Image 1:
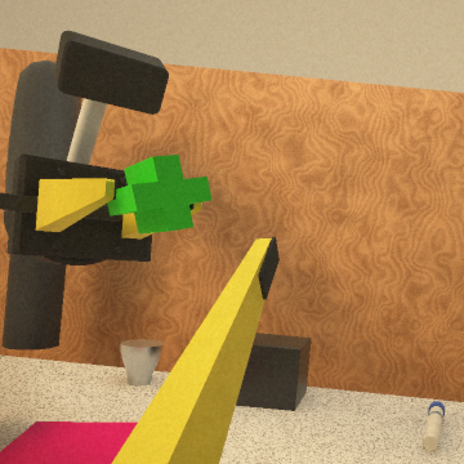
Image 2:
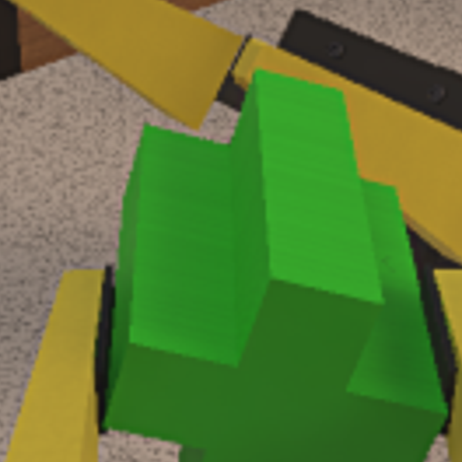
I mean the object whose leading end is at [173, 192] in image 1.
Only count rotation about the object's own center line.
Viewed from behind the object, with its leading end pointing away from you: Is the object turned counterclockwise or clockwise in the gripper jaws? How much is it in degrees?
16° clockwise

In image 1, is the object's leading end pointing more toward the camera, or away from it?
toward

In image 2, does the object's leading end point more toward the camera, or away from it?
away
